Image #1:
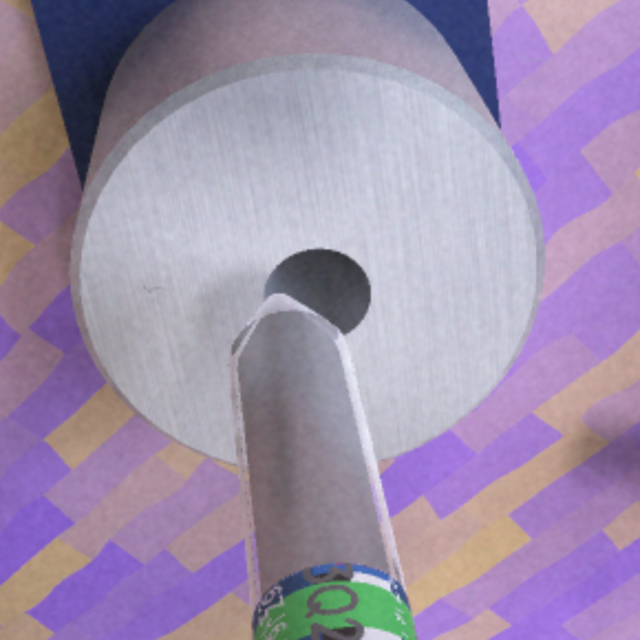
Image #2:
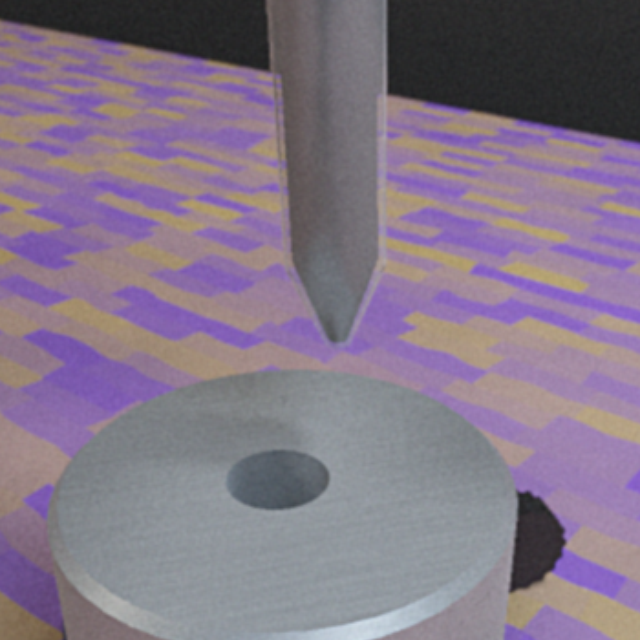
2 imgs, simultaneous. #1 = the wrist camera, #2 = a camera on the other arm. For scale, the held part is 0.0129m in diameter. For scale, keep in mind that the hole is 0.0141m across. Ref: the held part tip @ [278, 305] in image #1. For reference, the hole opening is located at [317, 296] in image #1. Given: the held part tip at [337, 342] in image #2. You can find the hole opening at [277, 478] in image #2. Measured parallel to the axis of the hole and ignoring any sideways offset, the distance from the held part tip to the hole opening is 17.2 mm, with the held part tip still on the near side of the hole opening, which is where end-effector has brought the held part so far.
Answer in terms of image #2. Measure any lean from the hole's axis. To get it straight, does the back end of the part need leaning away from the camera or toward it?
Away from the camera
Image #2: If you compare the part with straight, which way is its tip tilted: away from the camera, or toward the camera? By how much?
Away from the camera, 3 degrees
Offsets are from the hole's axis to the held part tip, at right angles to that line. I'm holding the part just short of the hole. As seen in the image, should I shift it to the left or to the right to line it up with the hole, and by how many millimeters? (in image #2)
To the left, 8.4 mm
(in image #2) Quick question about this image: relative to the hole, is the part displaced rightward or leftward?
It's displaced rightward.
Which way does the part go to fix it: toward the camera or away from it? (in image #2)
Toward the camera, 6.3 mm.
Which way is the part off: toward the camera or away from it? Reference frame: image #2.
Away from the camera, 6.3 mm.
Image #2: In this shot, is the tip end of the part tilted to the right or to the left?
It's tilted to the right.
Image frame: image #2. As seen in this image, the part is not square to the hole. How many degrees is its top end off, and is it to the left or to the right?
2 degrees, to the left
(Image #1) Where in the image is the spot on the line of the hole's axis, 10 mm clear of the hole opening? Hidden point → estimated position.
[323, 336]
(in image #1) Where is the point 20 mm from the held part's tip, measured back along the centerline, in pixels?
[297, 409]
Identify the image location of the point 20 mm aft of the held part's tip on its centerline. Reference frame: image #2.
[333, 200]
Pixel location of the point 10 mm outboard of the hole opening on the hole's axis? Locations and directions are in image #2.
[275, 415]
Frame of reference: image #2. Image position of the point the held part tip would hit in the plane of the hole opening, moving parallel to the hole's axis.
[338, 451]
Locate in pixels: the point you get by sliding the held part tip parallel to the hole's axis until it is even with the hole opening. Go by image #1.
[272, 237]
